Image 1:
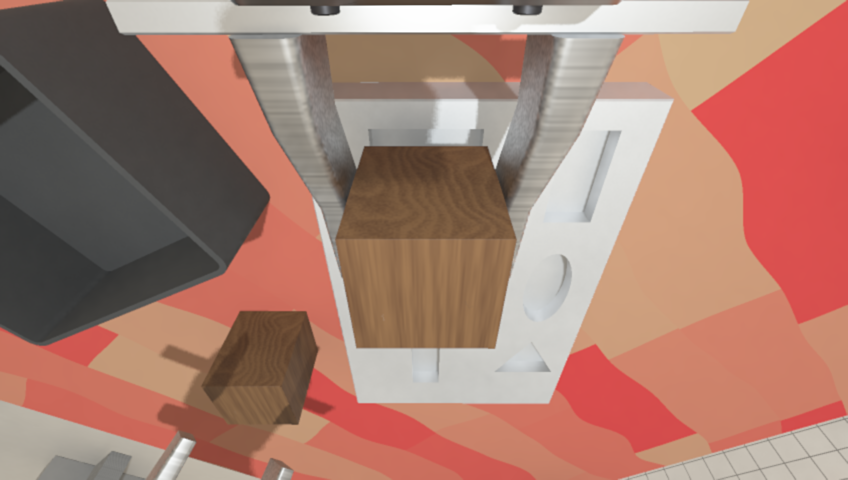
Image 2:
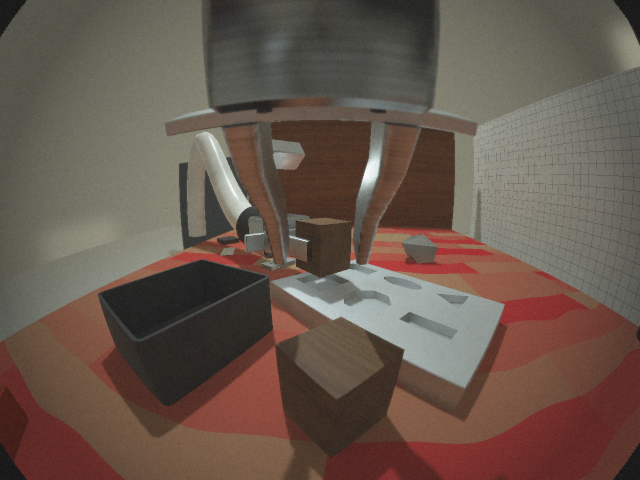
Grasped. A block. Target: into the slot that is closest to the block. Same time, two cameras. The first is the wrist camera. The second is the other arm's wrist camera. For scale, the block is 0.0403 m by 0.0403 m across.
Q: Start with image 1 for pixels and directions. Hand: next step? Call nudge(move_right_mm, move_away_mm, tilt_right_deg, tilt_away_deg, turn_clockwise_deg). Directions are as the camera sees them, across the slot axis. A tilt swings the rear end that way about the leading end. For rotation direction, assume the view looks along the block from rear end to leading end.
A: nudge(0.0, 0.3, 0, 0, 0)
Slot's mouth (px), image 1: [425, 180]
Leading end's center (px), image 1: [425, 198]
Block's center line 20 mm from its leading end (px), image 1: [425, 232]
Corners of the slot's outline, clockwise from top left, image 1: [368, 129], [484, 129], [474, 223], [377, 223]
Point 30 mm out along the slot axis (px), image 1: [425, 225]
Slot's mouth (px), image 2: [322, 280]
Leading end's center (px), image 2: [322, 267]
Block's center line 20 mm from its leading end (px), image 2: [322, 249]
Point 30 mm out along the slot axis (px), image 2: [323, 252]
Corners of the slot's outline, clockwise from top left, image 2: [295, 278], [324, 271], [350, 281], [320, 291]
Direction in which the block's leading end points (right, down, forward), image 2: [-0.01, 0.98, 0.21]
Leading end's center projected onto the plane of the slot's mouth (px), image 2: [322, 280]
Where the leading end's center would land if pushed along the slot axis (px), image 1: [425, 179]
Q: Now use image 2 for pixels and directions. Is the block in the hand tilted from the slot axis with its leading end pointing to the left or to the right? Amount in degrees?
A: 0 degrees
